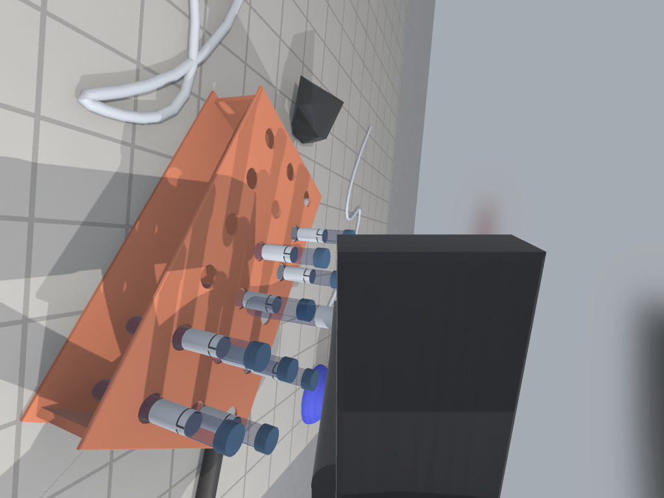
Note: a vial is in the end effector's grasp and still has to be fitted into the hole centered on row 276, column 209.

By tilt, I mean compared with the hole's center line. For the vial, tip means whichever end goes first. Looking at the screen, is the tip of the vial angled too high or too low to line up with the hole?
Too low
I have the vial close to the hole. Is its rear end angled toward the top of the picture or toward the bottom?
Top
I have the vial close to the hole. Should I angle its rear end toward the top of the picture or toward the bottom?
Bottom
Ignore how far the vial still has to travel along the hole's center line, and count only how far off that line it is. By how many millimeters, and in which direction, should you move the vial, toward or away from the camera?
8.2 mm toward the camera
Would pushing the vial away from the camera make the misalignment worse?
Yes
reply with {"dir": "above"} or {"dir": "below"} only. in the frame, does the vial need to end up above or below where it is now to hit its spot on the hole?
{"dir": "above"}
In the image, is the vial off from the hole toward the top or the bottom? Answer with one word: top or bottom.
bottom
